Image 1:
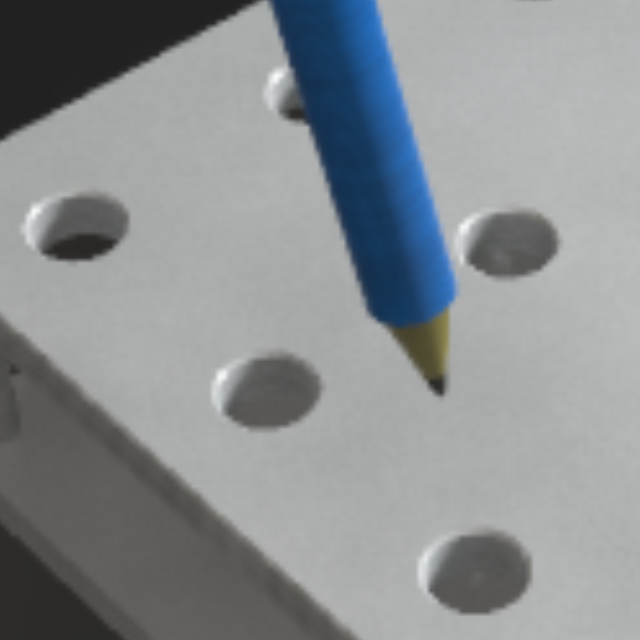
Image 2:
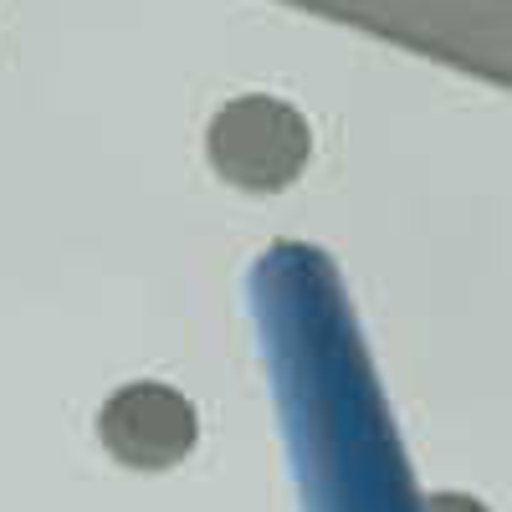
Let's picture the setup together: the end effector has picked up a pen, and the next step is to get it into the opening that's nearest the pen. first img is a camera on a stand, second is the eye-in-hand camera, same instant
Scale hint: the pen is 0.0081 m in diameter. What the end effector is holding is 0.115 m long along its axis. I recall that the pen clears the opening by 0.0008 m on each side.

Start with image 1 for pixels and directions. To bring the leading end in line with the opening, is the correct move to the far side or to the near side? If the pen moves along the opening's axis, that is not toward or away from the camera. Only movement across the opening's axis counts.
near side

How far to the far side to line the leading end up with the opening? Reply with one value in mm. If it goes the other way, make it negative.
-3.3

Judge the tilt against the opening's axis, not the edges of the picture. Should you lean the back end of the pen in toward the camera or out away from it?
toward

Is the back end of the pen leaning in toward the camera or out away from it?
away

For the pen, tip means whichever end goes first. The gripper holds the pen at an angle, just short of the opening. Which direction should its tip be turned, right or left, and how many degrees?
Left, 10 degrees

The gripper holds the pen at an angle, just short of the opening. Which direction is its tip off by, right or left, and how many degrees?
Right, 10 degrees

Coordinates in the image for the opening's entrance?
[475, 570]

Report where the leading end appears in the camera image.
[440, 393]

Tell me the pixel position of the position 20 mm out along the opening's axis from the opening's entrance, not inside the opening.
[468, 423]

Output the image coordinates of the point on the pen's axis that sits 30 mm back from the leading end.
[359, 122]

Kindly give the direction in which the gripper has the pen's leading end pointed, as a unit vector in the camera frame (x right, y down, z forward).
[0.15, 0.70, 0.70]

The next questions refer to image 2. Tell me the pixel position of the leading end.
[279, 239]

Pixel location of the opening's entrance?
[261, 143]

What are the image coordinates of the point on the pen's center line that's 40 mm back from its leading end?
[341, 437]

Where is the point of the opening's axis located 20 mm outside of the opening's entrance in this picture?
[236, 218]

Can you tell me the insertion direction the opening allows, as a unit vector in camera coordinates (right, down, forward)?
[-0.01, -0.33, 0.94]

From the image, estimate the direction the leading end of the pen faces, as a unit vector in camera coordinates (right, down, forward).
[-0.21, -0.31, 0.93]

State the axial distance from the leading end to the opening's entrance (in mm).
20.5 mm

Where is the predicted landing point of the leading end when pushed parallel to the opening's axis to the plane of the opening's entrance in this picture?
[300, 161]

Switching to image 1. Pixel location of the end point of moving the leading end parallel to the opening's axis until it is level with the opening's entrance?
[449, 545]

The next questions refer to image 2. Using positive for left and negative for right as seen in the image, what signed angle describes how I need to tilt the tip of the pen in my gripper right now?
-11°

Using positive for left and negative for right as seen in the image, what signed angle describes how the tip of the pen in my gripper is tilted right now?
11°

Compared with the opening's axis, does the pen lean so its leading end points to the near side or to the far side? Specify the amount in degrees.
far side, 4°
